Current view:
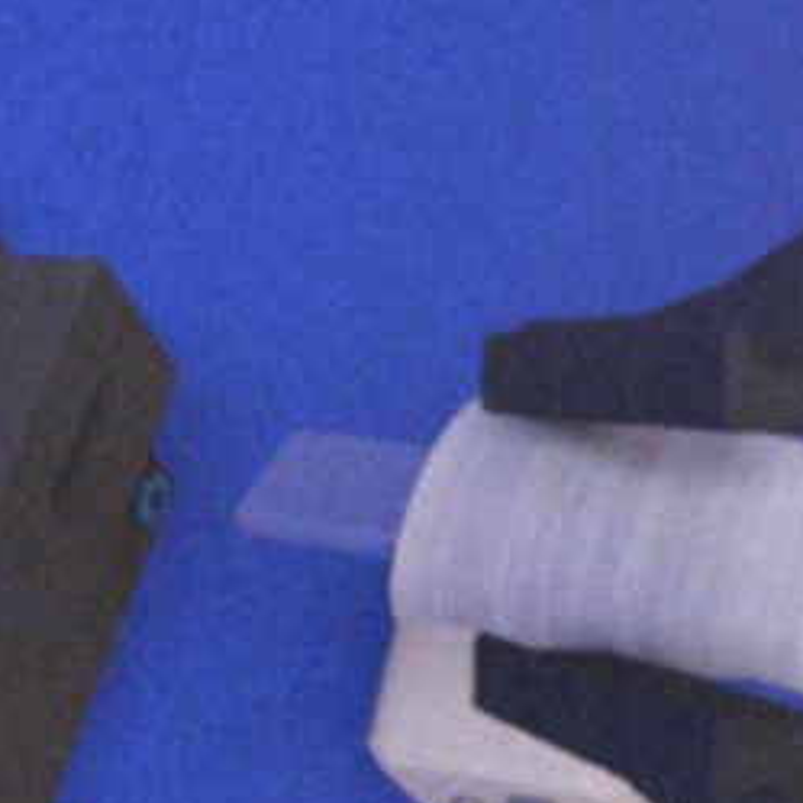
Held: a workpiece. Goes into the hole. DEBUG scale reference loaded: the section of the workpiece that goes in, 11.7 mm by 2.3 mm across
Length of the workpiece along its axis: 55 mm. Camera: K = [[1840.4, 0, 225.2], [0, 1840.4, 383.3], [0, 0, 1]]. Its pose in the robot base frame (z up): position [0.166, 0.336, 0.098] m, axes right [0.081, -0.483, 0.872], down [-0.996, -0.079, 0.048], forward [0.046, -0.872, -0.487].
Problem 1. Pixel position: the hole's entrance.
[88, 446]
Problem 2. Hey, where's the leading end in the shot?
[268, 479]
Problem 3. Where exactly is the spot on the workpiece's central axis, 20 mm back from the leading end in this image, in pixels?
[534, 519]
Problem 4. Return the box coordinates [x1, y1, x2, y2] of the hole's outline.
[50, 369, 124, 527]
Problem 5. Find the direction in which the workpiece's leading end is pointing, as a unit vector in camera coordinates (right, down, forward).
[-0.89, -0.11, 0.44]
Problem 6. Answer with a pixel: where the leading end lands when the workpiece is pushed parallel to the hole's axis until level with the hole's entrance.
[102, 465]
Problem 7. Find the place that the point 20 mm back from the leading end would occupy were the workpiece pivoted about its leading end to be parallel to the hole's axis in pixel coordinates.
[530, 501]
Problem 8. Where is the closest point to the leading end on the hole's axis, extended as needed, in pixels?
[256, 459]
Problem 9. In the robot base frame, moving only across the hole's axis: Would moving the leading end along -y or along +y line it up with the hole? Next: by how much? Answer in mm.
2 mm +y
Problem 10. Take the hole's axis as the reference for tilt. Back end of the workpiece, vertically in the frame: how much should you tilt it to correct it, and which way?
3°, up
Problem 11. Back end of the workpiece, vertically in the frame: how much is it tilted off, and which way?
3°, down
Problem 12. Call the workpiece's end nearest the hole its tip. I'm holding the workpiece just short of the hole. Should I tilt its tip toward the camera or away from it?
Away from the camera.
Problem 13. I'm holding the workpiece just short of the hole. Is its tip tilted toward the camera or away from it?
Toward the camera.
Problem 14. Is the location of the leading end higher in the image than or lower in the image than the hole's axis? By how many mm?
1 mm lower
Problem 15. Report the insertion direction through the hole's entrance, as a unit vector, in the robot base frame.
[0.00, 0.00, -1.00]
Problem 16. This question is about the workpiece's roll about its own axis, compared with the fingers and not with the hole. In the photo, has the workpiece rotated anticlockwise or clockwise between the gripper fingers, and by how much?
It has rotated 31° anticlockwise between the fingers.
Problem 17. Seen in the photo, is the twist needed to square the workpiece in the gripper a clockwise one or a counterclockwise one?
It's a clockwise twist.
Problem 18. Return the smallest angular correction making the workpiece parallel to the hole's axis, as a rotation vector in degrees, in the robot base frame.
[-3, 3, 0]
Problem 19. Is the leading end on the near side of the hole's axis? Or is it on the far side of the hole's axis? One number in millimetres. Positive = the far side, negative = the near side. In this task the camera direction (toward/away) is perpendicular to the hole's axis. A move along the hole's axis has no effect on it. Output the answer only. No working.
2
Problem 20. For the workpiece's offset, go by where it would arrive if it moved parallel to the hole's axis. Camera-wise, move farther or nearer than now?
Nearer
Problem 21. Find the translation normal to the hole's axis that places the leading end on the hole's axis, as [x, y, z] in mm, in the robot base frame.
[1.4, 2.2, 0.0]
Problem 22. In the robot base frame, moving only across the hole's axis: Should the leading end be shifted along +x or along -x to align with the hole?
+x
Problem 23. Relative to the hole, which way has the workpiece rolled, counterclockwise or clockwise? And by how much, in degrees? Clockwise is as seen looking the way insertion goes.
25 deg clockwise
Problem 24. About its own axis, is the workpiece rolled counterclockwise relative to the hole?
no
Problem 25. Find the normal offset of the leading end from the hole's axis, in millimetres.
3
